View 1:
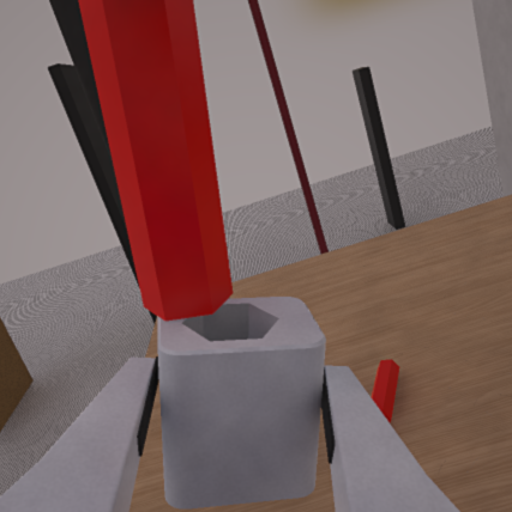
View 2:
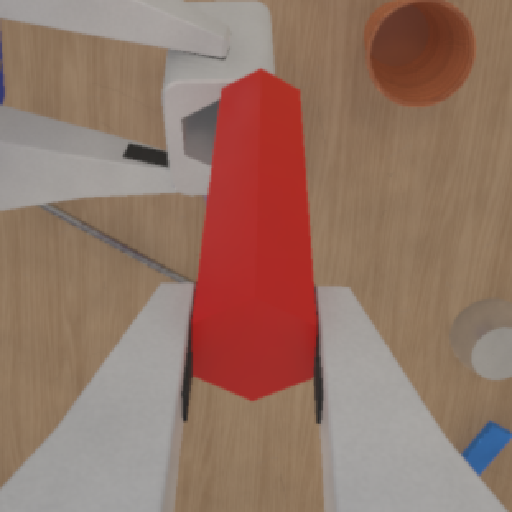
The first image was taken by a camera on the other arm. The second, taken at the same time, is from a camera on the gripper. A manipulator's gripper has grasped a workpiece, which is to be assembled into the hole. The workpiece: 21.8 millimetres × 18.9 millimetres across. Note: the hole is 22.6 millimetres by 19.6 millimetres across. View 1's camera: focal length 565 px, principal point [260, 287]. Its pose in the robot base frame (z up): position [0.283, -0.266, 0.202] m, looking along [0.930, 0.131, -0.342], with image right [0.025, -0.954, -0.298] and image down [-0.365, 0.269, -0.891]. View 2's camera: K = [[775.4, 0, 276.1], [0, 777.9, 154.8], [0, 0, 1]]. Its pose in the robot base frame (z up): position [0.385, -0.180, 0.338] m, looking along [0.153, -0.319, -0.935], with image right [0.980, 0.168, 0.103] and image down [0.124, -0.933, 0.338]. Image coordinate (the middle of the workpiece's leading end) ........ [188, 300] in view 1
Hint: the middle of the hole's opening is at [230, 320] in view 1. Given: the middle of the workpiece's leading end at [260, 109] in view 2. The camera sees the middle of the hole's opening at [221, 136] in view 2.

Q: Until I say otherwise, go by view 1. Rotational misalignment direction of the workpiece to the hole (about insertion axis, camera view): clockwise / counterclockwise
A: clockwise

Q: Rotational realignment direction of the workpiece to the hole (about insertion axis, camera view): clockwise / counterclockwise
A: counterclockwise

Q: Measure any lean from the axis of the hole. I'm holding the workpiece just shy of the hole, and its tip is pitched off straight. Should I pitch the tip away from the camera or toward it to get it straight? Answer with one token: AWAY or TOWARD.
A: TOWARD

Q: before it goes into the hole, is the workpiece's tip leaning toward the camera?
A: no

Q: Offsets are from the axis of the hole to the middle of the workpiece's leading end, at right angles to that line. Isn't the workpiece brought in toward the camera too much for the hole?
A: No

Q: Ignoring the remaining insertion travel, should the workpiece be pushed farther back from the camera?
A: No.
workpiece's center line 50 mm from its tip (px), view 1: [150, 82]
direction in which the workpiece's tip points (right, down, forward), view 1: [0.10, 0.90, 0.42]
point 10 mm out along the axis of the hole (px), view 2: [221, 161]
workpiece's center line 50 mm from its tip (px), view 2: [256, 231]
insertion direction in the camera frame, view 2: [-0.04, -0.62, 0.78]
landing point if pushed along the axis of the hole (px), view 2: [260, 105]
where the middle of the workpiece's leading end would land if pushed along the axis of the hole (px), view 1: [188, 305]

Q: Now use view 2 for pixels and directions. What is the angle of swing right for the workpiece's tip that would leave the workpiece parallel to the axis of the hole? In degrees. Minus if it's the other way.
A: -2
